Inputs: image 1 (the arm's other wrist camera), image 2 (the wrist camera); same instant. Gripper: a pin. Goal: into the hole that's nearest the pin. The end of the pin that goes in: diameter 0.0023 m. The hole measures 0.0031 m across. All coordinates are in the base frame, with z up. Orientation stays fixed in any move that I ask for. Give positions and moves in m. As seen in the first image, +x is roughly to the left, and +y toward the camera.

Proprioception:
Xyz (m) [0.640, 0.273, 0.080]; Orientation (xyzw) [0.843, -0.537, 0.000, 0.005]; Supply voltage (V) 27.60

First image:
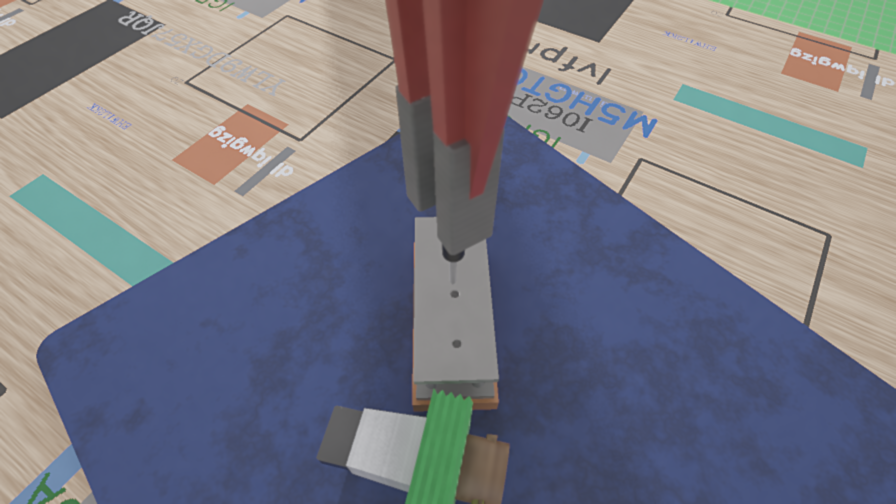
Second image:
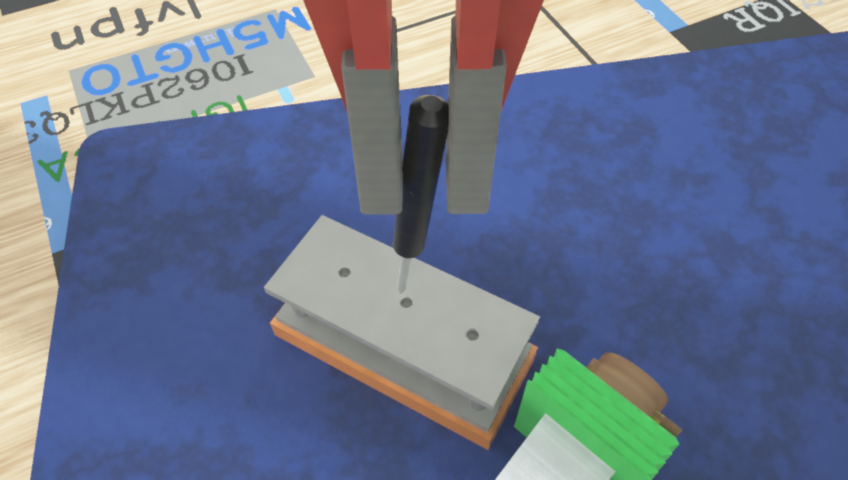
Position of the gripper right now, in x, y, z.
[0.640, 0.273, 0.080]
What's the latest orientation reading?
[0.843, -0.537, 0.000, 0.005]
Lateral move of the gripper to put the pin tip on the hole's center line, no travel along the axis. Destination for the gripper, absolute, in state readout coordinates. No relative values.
[0.639, 0.274, 0.080]
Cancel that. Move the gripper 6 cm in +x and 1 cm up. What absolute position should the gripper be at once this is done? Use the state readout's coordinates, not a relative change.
[0.700, 0.273, 0.090]
